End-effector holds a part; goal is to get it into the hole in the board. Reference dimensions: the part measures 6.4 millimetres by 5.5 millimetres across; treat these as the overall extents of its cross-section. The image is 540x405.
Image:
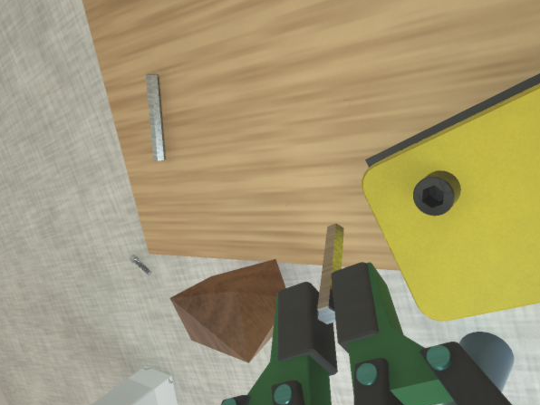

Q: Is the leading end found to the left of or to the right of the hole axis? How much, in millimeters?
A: 29 mm left
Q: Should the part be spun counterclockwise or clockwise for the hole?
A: Counterclockwise
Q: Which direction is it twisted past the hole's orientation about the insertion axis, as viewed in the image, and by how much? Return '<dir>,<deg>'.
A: clockwise,6
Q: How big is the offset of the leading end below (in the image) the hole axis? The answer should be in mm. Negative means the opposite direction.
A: 16
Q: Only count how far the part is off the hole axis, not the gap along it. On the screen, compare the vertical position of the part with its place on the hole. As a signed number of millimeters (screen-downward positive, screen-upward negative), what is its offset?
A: +16 mm
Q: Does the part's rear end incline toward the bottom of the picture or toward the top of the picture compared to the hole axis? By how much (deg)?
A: 10° down
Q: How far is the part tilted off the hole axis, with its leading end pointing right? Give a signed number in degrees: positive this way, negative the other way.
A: -23
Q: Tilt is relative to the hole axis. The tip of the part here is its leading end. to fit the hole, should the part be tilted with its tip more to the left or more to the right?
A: right
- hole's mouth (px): (432, 196)
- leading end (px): (335, 230)
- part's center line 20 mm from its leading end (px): (332, 265)
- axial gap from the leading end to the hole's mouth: 3 mm
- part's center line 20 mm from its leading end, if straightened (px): (305, 251)
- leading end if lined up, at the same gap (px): (430, 199)
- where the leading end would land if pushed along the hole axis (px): (338, 228)
